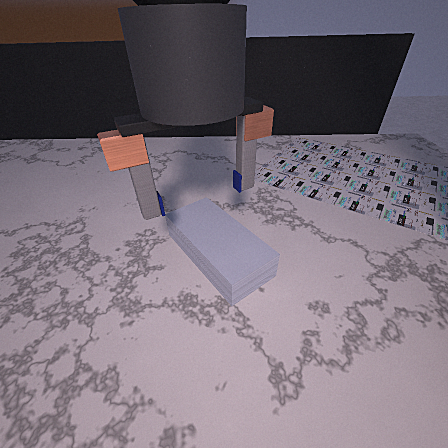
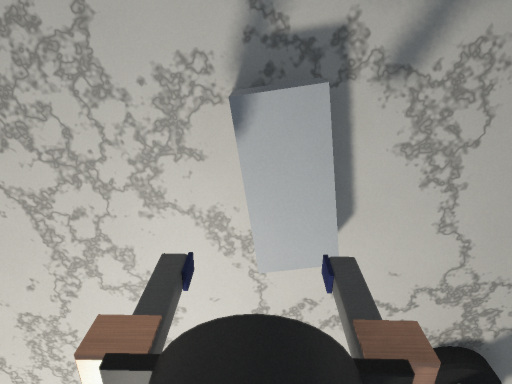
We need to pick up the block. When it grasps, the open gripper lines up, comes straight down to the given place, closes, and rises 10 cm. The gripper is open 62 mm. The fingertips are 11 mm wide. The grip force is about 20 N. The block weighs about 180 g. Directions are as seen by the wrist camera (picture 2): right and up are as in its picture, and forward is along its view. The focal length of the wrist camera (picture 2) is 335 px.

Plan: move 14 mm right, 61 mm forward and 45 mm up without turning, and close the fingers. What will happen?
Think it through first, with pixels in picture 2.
Open fingertips: [232, 175] and [325, 176]
Their height above the table: 10 mm
Way in: a finger hits the block at [335, 195].
Answer: A finger hits the block on the way in.

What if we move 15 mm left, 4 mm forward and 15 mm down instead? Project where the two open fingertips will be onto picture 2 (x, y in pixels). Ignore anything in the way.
[164, 288] and [289, 291]

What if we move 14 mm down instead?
[194, 289] and [322, 292]
